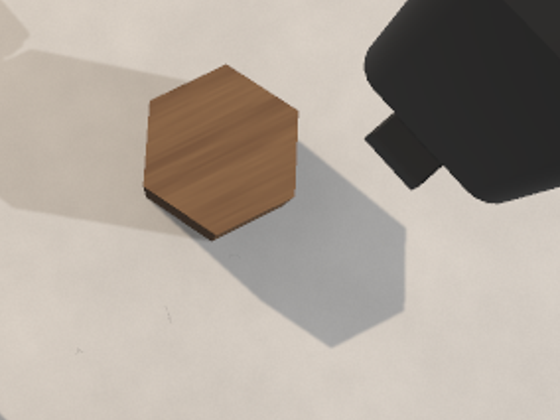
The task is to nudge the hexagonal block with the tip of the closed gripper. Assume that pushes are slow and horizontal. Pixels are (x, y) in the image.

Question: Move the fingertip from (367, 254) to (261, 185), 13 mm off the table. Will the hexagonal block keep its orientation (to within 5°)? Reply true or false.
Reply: true
